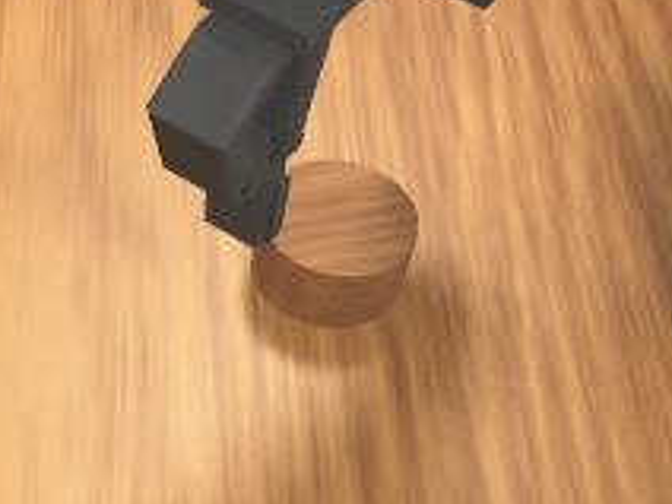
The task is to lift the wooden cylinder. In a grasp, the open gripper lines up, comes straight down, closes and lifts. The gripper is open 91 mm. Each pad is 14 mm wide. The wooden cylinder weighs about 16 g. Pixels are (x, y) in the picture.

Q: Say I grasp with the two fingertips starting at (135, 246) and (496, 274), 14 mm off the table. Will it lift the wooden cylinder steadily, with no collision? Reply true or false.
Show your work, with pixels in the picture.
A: Way in: clear.
The fingers overlap it by 7 mm from their tips.
Width at the pads: 39 mm
Once gripped, the pads press on it about 5° from head-on.
Weight: about 16 g
Center of mass: (332, 242), 9 mm horizontally from the middle of where it's gripped
The pads can hold that.
Answer: true
